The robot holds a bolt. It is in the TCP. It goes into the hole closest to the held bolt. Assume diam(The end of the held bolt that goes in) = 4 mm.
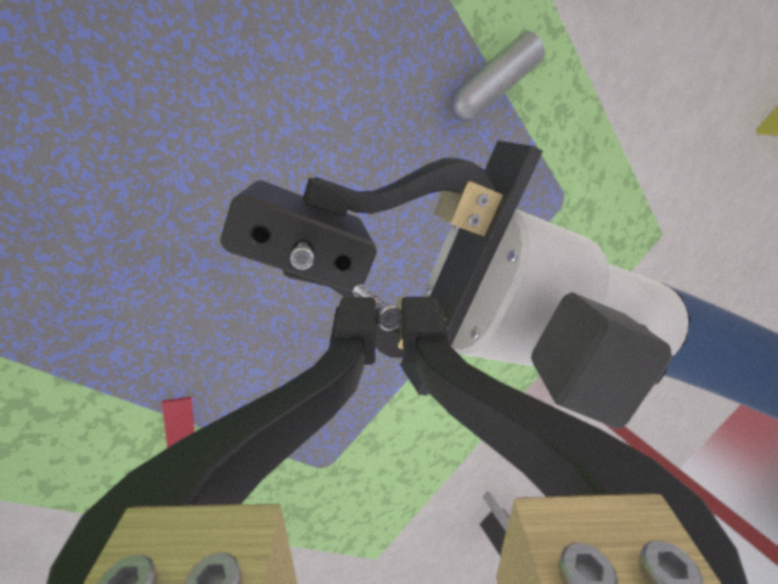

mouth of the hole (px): (343, 264)
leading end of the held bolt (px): (359, 291)
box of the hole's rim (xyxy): [335, 256, 351, 272]
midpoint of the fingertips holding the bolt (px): (388, 312)
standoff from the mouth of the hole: 11.4 mm
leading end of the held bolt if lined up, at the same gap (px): (346, 276)
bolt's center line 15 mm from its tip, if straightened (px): (365, 312)
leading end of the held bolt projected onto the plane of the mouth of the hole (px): (355, 277)
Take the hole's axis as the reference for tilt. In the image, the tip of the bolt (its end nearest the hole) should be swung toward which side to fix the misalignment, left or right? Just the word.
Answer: right
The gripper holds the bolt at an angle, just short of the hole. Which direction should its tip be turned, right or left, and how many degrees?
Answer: Right, 14 degrees
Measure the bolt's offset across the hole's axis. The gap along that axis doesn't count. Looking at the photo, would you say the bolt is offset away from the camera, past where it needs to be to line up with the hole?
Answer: Yes
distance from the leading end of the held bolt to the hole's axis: 5.9 mm
